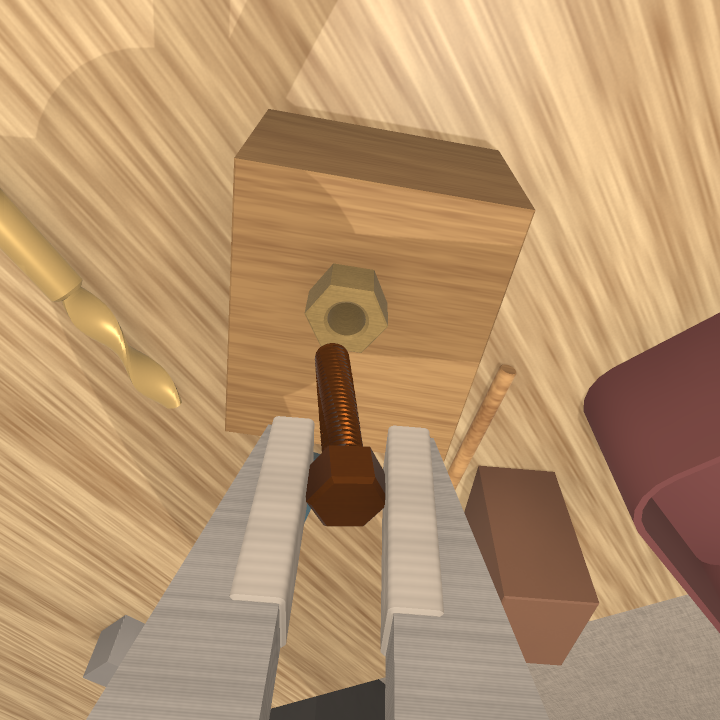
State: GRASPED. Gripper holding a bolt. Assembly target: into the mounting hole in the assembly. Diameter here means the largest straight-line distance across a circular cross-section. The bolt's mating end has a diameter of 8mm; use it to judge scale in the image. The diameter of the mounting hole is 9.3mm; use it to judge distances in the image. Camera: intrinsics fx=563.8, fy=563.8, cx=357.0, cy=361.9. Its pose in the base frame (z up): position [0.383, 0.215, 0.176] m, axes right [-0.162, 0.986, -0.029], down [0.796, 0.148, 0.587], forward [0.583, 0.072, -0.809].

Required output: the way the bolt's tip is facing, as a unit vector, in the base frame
[0.01, -0.13, -0.99]
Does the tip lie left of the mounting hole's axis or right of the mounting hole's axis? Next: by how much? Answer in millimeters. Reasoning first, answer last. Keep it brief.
Tip at (331, 356), mounting hole at (346, 321)
Gap along the axis ≈ 10.6 mm
Pushed straight in, it lands at (334, 331)
Its miss has a component of 10.7 px left
Scale that way ≈ 4.13 px/mm
Offset = 10.7 / 4.13 = 2.6 mm
So: Left, 2.6 mm
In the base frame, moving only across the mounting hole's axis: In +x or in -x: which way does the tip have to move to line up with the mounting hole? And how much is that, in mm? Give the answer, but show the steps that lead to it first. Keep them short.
Move right ≈ 2.6 mm, along [-0.06, 1.00, 0.00]
Move away from the camera ≈ -3.2 mm, along [1.00, 0.06, 0.00]
x: 2.6 × -0.06 + -3.2 × 1.0 = -3.4 mm
So: -x, 3.4 mm
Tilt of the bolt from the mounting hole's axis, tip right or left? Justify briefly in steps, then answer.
Tip at (331, 356)
30 mm back along its center line: (342, 450)
If it were straight, that would be at (321, 449)
The difference has a component of 21.3 px right
At about 5.39 px/mm, that's 21.3 / 5.39 = 4.0 mm
Its tail end leans asin(4.0 / 30) = 8° that way, so its tip points left
So: Left
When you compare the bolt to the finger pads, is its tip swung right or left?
Left
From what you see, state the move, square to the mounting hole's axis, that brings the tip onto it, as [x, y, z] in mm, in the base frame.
[-3.4, 2.4, 0.0]
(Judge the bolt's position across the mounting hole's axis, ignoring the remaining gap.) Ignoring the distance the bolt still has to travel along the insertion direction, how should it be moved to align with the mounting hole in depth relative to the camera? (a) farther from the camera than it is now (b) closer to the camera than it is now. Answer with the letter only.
b
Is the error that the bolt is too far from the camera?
Yes
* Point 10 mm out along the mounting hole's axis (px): (344, 344)
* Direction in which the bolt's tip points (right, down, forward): [-0.10, -0.59, 0.80]
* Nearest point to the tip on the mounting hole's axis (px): (344, 345)
